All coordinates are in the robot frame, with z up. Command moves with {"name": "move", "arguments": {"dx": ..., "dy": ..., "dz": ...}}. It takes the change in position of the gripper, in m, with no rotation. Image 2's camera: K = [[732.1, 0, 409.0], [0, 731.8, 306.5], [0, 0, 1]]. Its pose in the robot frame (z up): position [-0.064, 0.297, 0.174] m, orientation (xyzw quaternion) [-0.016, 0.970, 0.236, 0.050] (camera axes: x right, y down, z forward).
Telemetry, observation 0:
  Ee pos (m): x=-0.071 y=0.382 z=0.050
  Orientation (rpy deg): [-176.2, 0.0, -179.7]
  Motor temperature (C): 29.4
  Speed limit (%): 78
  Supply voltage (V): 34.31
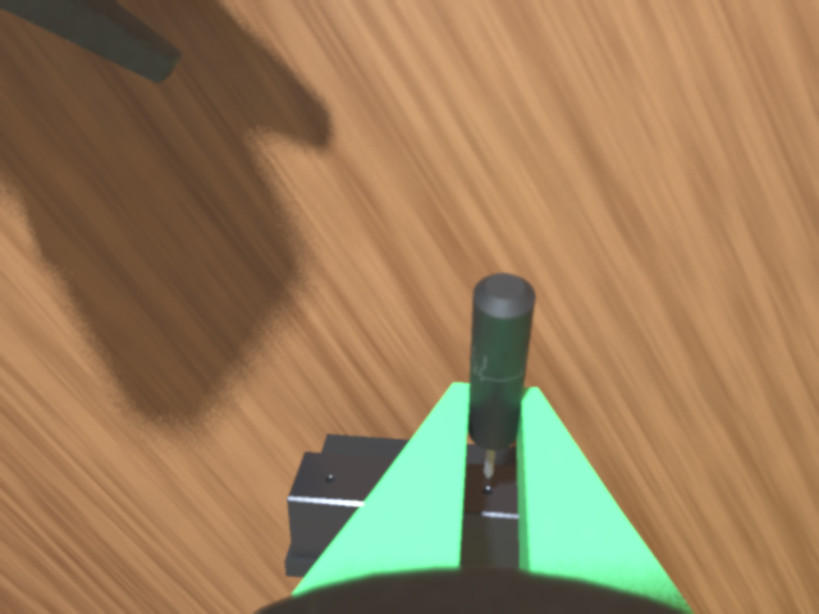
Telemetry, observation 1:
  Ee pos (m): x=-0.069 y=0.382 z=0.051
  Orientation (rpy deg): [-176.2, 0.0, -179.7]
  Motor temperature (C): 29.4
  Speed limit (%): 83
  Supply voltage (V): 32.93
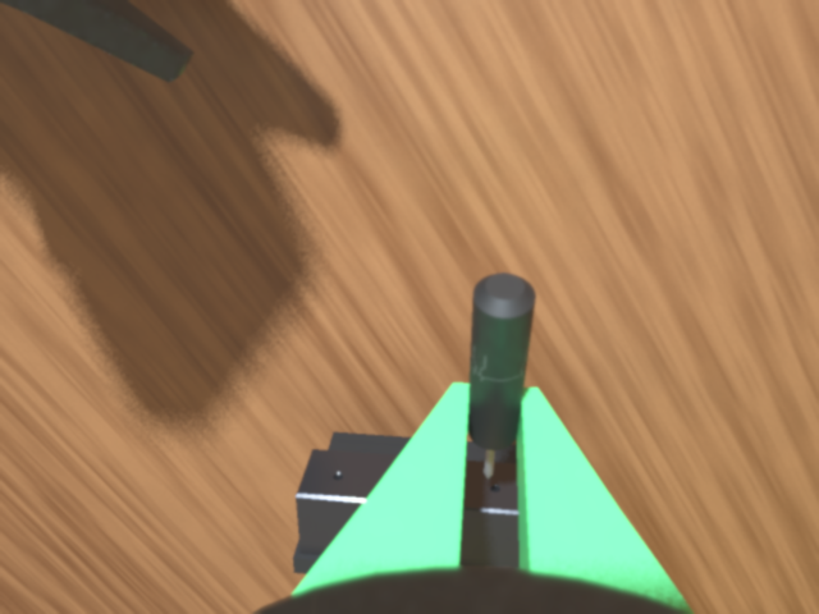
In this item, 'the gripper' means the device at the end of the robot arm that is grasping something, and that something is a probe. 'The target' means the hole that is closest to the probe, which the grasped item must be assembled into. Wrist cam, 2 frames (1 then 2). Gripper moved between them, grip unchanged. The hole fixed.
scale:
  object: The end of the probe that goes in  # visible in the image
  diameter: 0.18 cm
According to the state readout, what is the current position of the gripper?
x=-0.069 y=0.382 z=0.051

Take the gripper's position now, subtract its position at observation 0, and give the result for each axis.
x=0.002 y=0.000 z=0.001
